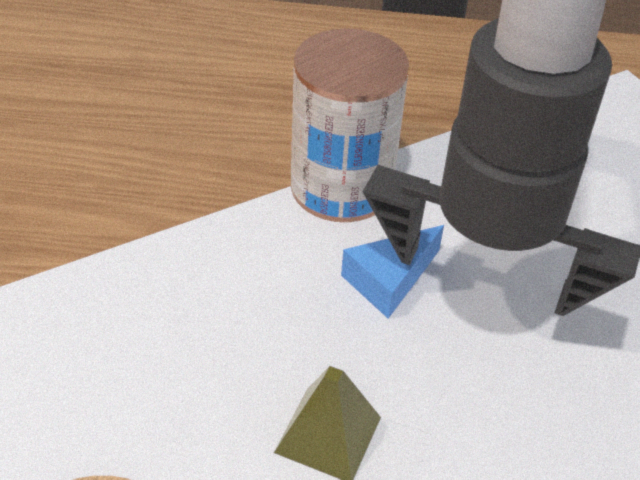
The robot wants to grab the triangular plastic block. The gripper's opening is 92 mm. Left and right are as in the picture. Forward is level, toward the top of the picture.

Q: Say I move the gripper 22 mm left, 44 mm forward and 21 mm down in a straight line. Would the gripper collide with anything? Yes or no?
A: Yes
